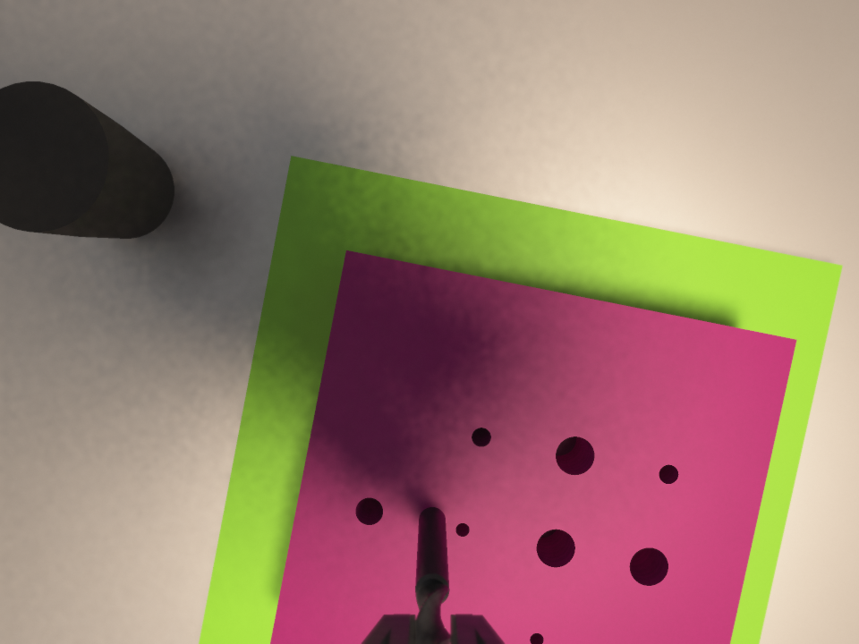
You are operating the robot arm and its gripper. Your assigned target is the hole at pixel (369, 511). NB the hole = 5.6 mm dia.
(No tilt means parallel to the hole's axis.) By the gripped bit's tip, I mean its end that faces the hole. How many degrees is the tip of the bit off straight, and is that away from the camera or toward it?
3°, toward the camera
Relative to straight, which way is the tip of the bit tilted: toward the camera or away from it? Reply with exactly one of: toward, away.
toward
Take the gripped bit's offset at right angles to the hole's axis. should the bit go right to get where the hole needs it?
no
